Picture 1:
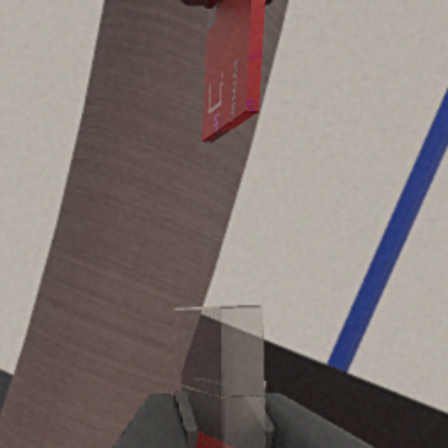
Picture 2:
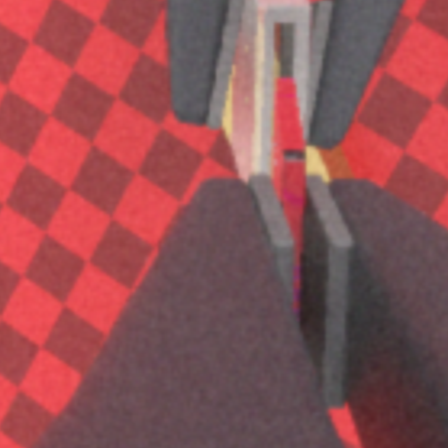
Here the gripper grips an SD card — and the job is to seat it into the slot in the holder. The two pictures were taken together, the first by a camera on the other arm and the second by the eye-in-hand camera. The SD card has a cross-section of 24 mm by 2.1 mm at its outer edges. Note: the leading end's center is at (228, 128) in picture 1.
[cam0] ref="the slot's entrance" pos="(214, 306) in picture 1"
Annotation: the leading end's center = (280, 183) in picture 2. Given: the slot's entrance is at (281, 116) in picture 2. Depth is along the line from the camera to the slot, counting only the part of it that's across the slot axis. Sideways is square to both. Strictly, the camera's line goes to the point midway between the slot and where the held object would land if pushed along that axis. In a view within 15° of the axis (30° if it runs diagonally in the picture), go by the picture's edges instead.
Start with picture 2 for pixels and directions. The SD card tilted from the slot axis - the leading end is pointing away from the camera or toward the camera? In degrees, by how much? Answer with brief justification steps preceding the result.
Leading end at (280, 183)
10 mm back along its center line: (283, 211)
If it were straight, that would be at (290, 212)
The difference has a component of 2.8 px toward the camera
At about 9.05 px/mm, that's 2.8 / 9.05 = 0.3 mm
Its back end leans asin(0.3 / 10) = 2° that way, so its leading end points away from the camera
Final answer: Away, 2 degrees
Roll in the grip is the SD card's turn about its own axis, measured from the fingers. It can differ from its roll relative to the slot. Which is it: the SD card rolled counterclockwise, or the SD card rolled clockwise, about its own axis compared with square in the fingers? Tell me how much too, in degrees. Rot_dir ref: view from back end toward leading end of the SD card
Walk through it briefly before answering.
Across its leading end, its midline runs from (271, 183) to (290, 184)
Square in the fingers, that would run from (271, 183) to (290, 184)
So it's rolled about 0°
Final answer: 0 degrees
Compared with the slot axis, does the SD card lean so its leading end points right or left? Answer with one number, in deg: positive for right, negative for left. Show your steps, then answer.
Leading end at (280, 183)
10 mm back along its center line: (283, 211)
If it were straight, that would be at (290, 212)
The difference has a component of 6.4 px left
At about 9.55 px/mm, that's 6.4 / 9.55 = 0.7 mm
Its back end leans asin(0.7 / 10) = 4° that way, so its leading end points right
Final answer: 4
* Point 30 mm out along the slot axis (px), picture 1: (210, 122)
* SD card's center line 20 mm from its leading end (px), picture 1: (234, 2)
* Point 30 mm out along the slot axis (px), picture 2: (308, 186)
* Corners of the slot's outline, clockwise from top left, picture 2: (274, 22), (295, 22), (288, 208), (268, 208)
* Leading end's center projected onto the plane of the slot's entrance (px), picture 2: (258, 116)
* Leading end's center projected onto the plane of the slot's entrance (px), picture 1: (231, 305)
